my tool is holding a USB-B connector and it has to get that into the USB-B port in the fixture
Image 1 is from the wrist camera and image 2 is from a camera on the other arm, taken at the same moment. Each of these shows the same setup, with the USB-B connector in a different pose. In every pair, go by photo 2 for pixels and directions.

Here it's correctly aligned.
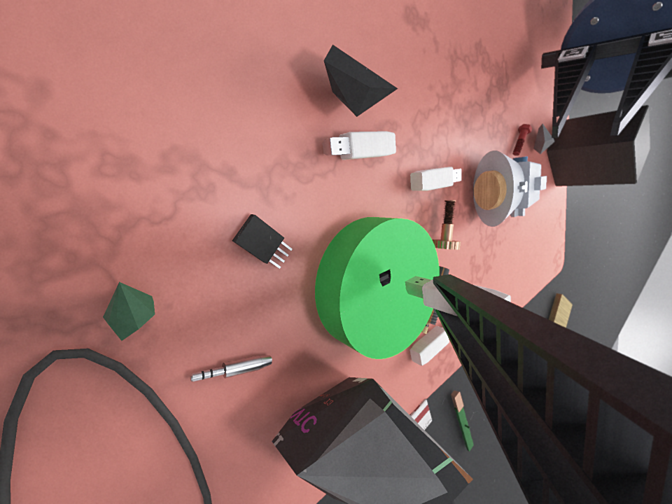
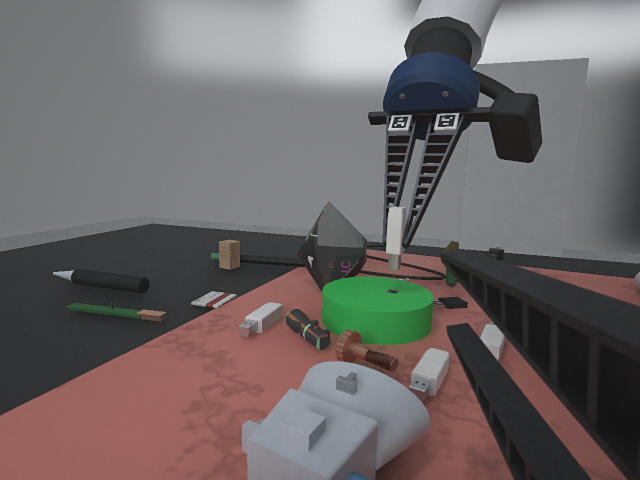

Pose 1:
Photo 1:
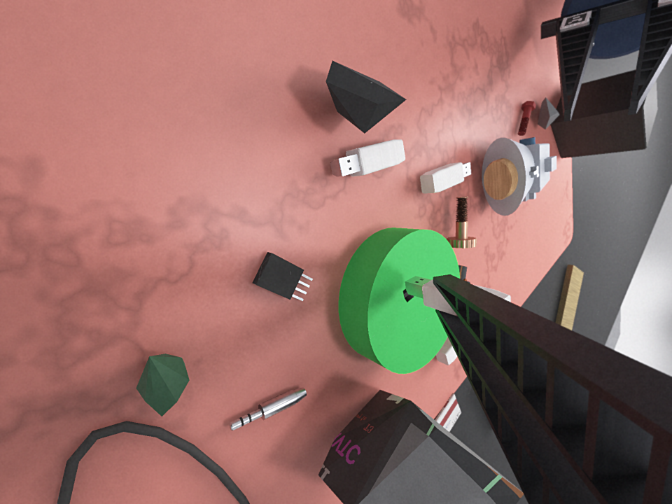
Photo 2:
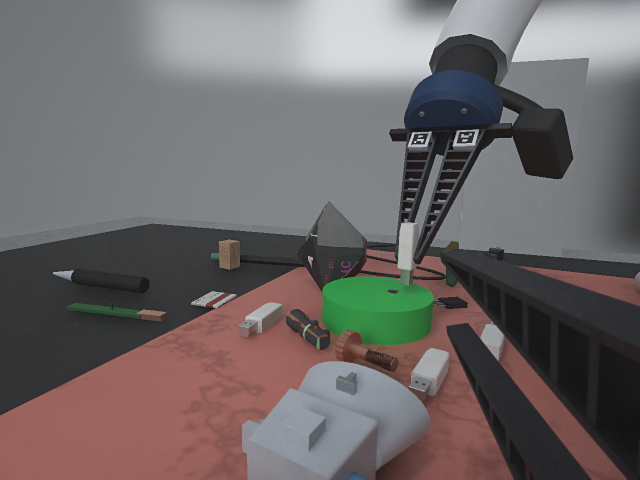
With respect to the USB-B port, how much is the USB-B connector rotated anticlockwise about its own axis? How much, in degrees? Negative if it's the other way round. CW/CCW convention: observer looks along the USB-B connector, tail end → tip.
-7
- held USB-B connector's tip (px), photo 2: (406,284)
